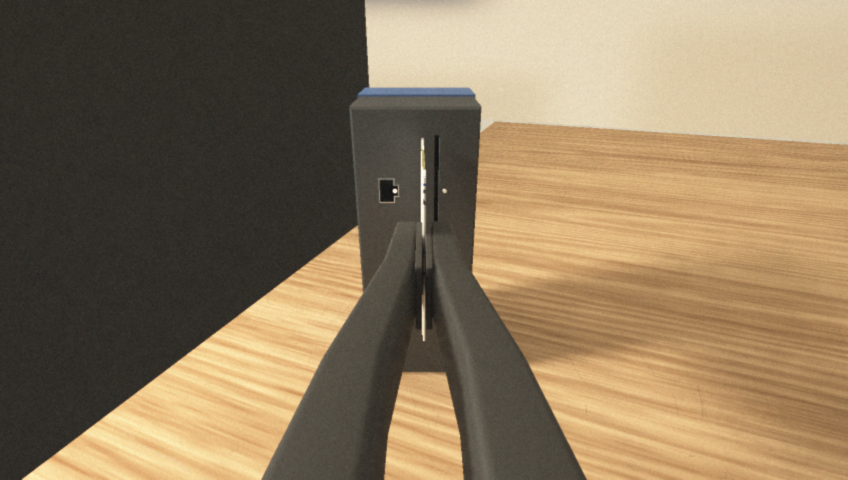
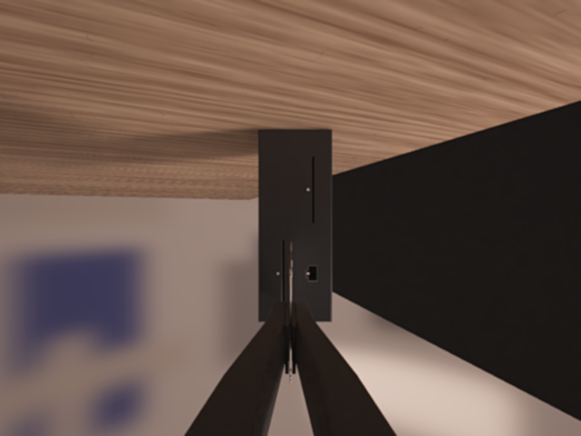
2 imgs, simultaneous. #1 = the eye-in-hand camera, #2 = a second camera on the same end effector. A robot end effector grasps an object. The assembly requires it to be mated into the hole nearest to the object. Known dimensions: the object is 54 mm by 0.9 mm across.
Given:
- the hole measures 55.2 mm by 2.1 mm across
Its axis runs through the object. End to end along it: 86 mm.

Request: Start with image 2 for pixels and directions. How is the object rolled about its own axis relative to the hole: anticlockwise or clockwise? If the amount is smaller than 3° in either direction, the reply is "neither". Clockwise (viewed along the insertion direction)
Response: neither

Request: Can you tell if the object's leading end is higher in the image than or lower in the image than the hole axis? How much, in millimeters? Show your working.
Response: Tip at (291, 274), hole at (282, 273)
Gap along the axis ≈ 5.3 mm
Pushed straight in, it lands at (291, 273)
Its miss has a component of 0.1 px toward the top of the picture
Scale that way ≈ 1.21 px/mm
Offset = 0.1 / 1.21 = 0.1 mm
=> 0.1 mm higher

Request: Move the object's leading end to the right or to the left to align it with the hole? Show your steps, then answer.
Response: Tip at (291, 274), hole at (282, 273)
Gap along the axis ≈ 5.3 mm
Pushed straight in, it lands at (291, 273)
Its miss has a component of 8.5 px to the right
Scale that way ≈ 1.21 px/mm
Offset = 8.5 / 1.21 = 7.0 mm
=> left

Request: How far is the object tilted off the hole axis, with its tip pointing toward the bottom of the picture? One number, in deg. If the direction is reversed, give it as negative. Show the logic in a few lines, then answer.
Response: Tip at (291, 274)
50 mm back along its center line: (290, 300)
If it were straight, that would be at (291, 292)
The difference has a component of 7.4 px toward the bottom of the picture
At about 1.63 px/mm, that's 7.4 / 1.63 = 4.5 mm
Its tail end leans asin(4.5 / 50) = 5° that way, so its tip points toward the top of the picture
=> -5
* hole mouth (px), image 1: (436, 190)
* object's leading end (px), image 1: (422, 194)
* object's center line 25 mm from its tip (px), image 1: (422, 208)
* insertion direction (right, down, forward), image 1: [0.00, -0.43, 0.90]
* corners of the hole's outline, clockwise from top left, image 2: (281, 240), (284, 240), (284, 306), (281, 306)
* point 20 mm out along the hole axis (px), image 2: (282, 279)
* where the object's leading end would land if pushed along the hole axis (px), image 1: (422, 191)

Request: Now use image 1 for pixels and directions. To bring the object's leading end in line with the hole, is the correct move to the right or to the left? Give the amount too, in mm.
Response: 7.0 mm right

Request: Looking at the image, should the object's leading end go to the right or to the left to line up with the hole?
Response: right
